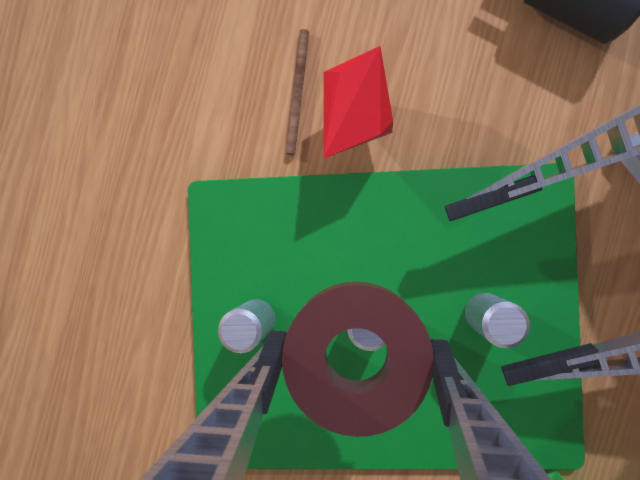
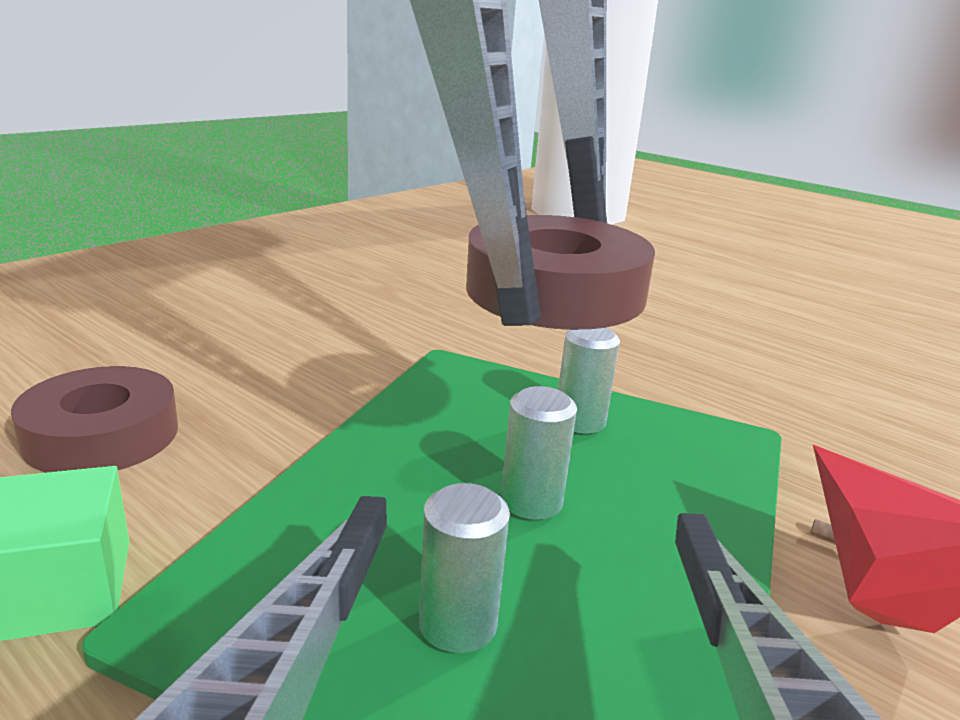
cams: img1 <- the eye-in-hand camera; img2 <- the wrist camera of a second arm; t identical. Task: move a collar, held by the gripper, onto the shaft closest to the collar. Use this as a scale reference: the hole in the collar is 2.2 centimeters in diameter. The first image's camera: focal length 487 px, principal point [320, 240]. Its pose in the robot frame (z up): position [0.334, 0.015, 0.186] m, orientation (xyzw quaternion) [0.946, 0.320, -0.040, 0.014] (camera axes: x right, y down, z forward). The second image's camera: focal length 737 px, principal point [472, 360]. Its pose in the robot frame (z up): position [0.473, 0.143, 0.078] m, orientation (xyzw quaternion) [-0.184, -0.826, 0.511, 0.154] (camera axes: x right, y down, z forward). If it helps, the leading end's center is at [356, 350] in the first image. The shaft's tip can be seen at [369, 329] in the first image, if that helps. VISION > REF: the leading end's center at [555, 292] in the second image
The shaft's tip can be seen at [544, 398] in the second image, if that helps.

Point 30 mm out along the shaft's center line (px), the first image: [371, 344]
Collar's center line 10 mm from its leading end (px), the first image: [356, 357]
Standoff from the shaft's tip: 31.0 mm
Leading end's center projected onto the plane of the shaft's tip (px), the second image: [543, 389]
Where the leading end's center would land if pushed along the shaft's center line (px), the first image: [357, 334]
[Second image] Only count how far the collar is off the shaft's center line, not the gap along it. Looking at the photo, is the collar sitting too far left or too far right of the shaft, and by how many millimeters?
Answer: Too far left, 0.6 mm
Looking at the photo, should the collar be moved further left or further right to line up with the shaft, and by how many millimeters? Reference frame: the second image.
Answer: Further right, 0.6 mm
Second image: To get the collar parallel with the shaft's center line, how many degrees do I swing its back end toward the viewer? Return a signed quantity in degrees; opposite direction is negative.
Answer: -2
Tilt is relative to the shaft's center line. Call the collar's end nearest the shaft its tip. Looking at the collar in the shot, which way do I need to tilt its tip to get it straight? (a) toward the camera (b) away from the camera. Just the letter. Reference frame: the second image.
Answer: a
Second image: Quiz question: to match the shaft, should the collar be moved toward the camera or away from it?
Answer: Toward it
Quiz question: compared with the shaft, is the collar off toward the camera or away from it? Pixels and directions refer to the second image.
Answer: Away from it
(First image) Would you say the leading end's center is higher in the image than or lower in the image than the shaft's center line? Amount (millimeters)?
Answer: Lower, 2.3 mm
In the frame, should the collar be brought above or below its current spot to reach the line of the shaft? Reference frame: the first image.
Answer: Above
